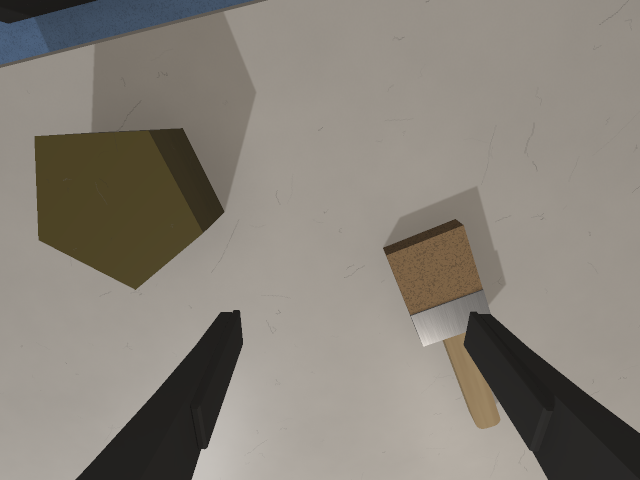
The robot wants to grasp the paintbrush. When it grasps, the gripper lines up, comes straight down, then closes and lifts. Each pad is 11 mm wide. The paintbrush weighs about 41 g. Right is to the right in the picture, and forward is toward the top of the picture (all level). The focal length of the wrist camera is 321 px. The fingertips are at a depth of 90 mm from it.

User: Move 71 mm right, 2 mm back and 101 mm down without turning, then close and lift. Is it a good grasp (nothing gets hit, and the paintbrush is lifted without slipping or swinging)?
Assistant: No

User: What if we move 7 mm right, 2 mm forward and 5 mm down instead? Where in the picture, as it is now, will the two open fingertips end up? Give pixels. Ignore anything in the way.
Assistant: (269, 310) and (482, 312)

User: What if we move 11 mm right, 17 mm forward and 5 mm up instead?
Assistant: (275, 280) and (528, 281)

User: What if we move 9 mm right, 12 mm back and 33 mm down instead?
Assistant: (287, 300) and (448, 301)

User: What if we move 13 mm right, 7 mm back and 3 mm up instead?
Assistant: (286, 354) and (511, 355)

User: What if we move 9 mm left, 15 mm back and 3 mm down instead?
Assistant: (221, 360) and (425, 361)

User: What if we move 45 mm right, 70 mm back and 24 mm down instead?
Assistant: (373, 429) and (519, 430)

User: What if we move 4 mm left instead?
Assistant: (228, 326) and (452, 328)

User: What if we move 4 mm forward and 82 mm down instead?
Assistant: (277, 223) and (399, 224)
